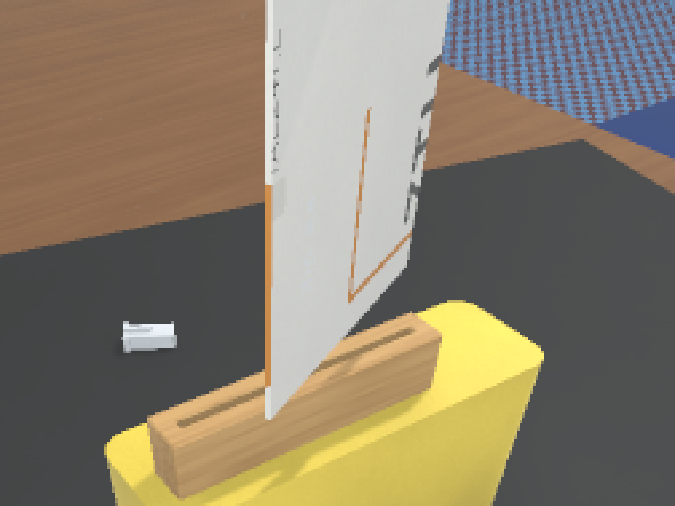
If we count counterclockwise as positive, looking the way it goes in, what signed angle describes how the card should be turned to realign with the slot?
-27°

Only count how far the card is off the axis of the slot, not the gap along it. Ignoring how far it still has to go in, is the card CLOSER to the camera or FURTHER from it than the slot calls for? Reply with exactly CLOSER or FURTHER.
CLOSER

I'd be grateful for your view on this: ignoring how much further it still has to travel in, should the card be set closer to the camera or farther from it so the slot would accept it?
farther

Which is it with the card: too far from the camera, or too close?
Too close to the camera, 4.7 mm.

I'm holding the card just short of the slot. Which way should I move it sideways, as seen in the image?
Left.
